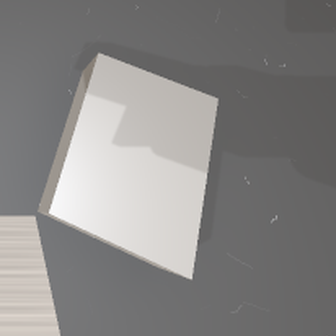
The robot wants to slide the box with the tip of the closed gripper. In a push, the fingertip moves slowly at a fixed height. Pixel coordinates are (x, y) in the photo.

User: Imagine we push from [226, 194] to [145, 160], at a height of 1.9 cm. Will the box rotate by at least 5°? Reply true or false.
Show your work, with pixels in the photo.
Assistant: In the photo, it goes mostly left.
The center of mass is at [126, 155].
The push's line passes through the center of mass.
Pushing left, through the center of mass, slides it with almost no turn.
Answer: false
